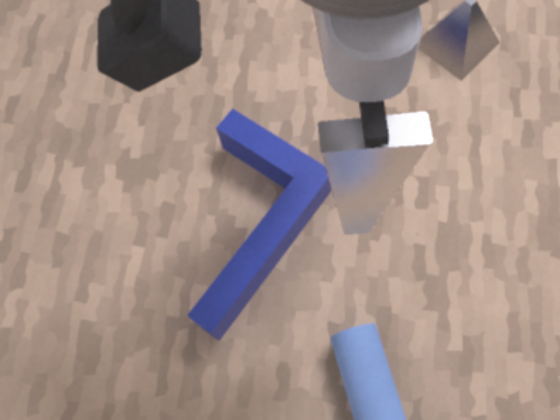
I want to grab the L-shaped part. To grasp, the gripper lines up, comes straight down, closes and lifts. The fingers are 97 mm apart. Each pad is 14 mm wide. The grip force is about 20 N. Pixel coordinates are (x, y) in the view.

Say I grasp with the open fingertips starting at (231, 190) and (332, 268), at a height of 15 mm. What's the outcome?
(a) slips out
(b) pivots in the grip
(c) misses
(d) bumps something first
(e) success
e
